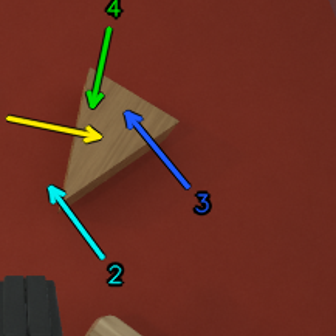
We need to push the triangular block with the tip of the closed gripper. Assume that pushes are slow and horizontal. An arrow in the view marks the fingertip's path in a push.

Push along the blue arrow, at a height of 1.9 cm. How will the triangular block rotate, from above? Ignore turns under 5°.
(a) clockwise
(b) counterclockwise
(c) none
b
